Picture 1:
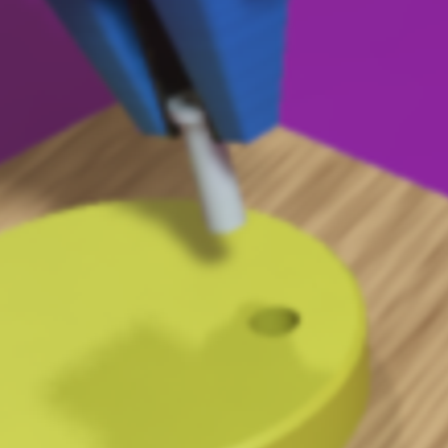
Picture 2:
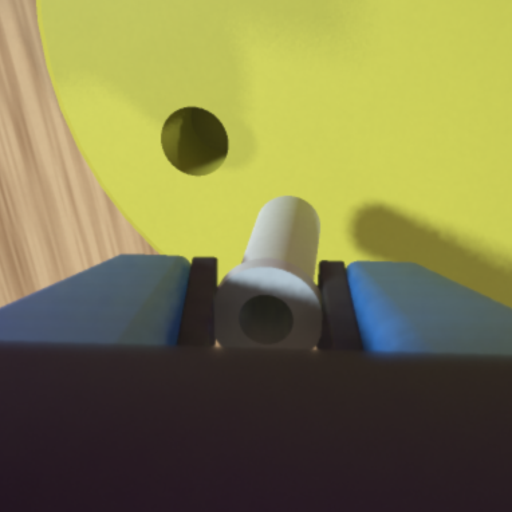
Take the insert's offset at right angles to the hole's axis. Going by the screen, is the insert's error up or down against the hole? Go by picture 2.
The error is down on the screen.

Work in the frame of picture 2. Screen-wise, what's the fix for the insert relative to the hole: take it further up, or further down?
Take it further up on the screen.

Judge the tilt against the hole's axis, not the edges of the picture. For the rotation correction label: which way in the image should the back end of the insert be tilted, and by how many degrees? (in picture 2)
Left, 8°

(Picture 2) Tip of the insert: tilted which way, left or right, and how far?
8° to the left

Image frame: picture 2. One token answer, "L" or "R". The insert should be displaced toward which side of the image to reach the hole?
L

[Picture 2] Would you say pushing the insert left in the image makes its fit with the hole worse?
No

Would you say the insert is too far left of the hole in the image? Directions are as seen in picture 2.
No
